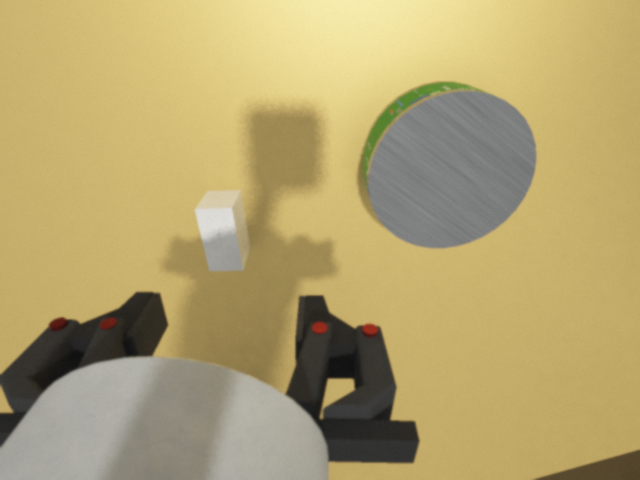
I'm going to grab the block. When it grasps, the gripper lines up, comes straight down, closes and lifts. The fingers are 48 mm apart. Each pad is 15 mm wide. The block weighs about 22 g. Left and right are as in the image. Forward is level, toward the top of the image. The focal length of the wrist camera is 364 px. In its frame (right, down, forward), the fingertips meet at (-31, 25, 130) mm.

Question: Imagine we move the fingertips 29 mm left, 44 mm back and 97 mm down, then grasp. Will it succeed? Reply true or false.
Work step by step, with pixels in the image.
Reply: Open fingertips: (190, 260) and (264, 261)
Their height above the table: 17 mm
Way in: clear.
The fingers overlap it by 9 mm from their tips.
Width at the pads: 21 mm
Once gripped, the pads press on it head-on.
Weight: about 22 g
Center of mass: (225, 230), 19 mm horizontally from the middle of where it's gripped
The pads can hold that.
Answer: true

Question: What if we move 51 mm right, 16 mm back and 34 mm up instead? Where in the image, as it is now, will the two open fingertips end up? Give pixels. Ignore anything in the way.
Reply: (303, 427) and (463, 430)

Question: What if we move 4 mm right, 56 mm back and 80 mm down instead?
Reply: (238, 291) and (315, 293)

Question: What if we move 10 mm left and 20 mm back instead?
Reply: (150, 347) and (275, 350)

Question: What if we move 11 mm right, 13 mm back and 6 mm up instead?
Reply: (197, 347) and (329, 350)

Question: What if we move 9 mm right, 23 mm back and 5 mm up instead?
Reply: (195, 366) and (322, 368)

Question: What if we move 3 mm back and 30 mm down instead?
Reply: (192, 267) and (303, 269)

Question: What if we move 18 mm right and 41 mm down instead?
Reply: (238, 249) and (343, 251)

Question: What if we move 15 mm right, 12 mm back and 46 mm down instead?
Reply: (237, 264) and (336, 266)
